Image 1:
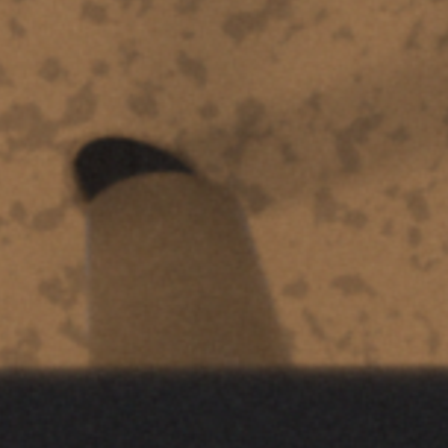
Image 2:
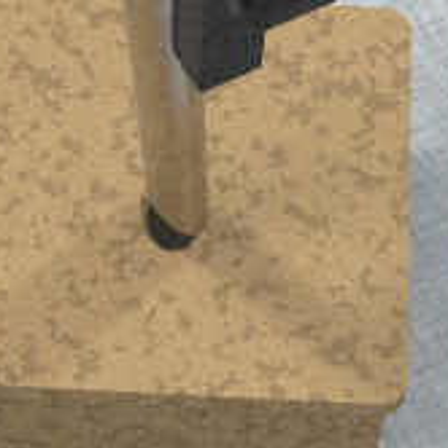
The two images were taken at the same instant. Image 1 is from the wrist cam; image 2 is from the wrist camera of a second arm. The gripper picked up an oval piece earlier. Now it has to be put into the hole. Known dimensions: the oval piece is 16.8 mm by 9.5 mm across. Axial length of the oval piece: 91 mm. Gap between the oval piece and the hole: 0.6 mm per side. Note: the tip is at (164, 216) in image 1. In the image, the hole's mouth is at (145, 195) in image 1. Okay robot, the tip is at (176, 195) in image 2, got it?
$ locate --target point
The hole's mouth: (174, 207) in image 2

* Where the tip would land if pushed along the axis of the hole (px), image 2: (177, 220)
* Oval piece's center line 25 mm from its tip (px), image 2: (171, 126)

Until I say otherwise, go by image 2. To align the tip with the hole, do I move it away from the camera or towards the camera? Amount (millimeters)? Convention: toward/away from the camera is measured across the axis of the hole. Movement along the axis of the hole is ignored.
3.0 mm away

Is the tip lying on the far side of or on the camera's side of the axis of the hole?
Camera's side
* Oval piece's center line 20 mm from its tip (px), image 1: (174, 270)

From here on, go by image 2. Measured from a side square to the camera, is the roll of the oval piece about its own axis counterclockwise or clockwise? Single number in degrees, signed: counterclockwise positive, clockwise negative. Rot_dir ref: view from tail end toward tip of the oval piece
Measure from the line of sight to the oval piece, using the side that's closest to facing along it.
24

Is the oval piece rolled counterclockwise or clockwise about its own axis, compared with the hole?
Counterclockwise

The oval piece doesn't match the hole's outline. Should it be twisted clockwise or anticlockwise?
clockwise

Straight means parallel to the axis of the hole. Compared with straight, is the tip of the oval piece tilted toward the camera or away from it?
The tip is tilted 10° away from the camera.

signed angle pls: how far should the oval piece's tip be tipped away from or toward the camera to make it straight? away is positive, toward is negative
-10°

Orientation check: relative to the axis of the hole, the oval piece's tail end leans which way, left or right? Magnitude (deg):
1° left
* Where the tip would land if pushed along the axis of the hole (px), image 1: (171, 204)
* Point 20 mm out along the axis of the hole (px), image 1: (124, 227)
